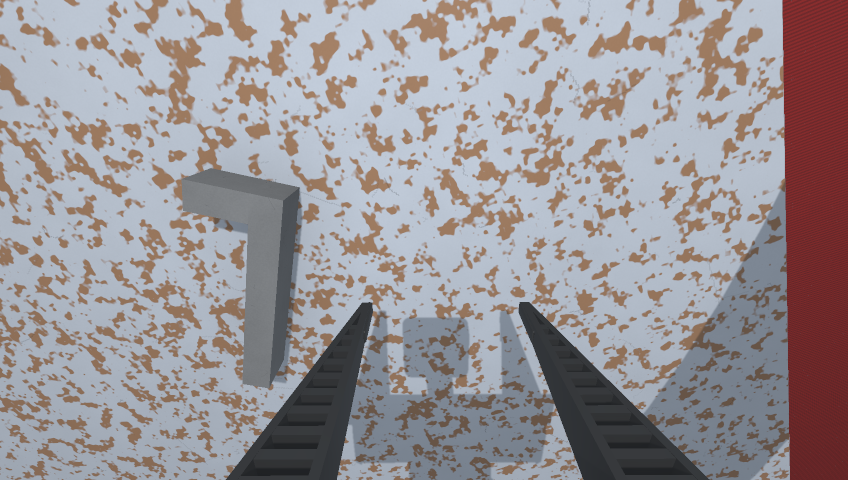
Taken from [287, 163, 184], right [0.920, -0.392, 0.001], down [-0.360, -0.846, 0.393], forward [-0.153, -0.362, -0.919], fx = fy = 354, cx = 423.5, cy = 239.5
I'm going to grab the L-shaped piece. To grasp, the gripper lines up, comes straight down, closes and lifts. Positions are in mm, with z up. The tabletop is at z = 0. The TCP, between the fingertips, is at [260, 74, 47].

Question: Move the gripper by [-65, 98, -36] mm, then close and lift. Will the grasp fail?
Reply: Yes

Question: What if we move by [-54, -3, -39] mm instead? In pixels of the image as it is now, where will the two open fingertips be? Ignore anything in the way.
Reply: [301, 304] and [416, 304]

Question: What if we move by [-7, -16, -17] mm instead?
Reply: [379, 317] and [507, 317]
